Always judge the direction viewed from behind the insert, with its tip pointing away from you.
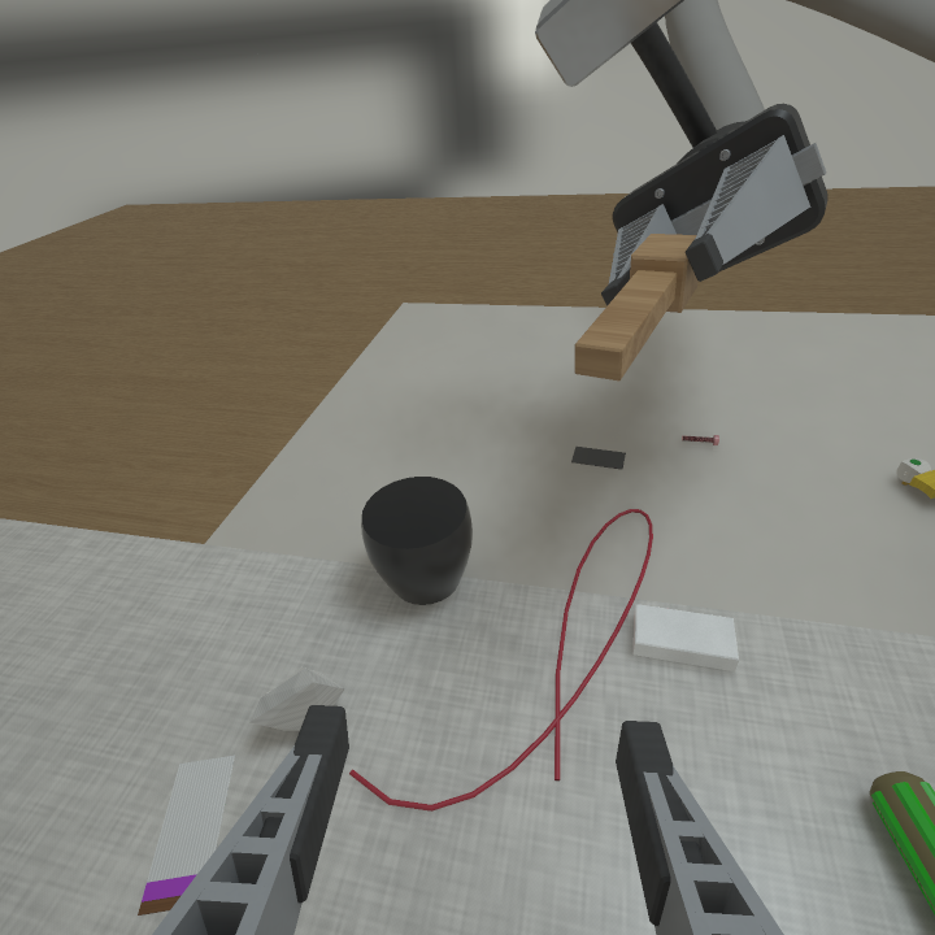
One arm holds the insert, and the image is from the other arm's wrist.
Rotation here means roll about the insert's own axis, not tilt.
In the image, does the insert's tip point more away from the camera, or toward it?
toward
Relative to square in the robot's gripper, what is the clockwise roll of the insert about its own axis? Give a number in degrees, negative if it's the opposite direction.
-30.4
